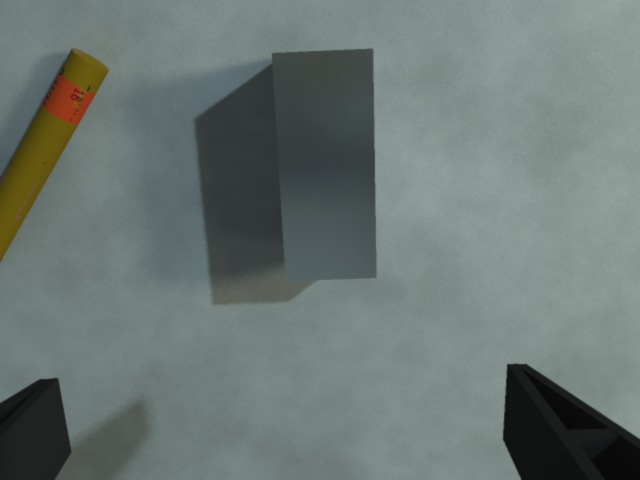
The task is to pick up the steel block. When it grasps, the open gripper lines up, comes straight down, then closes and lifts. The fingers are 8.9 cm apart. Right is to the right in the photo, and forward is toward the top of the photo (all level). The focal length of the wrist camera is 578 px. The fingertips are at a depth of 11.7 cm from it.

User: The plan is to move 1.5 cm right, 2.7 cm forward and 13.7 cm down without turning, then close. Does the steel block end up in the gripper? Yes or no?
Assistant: Yes

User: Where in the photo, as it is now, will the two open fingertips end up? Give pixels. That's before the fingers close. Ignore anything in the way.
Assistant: (231, 171) and (445, 164)

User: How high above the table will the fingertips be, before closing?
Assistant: 1.7 cm
